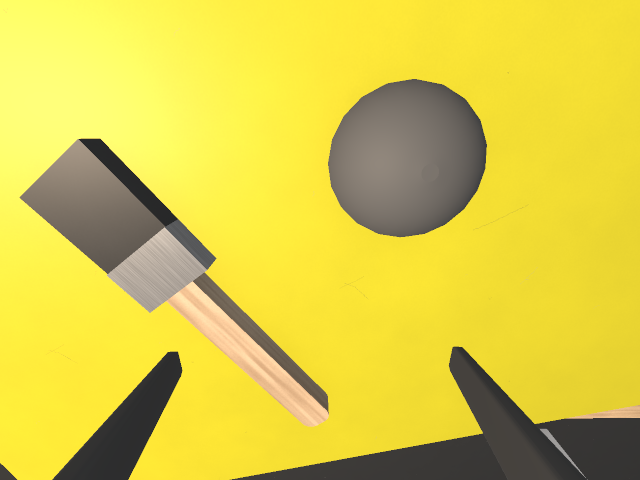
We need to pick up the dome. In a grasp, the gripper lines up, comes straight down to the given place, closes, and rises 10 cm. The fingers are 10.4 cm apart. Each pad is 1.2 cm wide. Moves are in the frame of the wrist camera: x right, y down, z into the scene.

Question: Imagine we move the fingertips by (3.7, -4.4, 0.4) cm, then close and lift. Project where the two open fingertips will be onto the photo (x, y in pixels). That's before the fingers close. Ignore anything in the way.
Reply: (278, 246) and (536, 244)

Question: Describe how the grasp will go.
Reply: The fingers miss it, and close on air.

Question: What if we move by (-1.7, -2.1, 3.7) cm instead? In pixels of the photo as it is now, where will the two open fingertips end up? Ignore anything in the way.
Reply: (184, 289) and (384, 286)
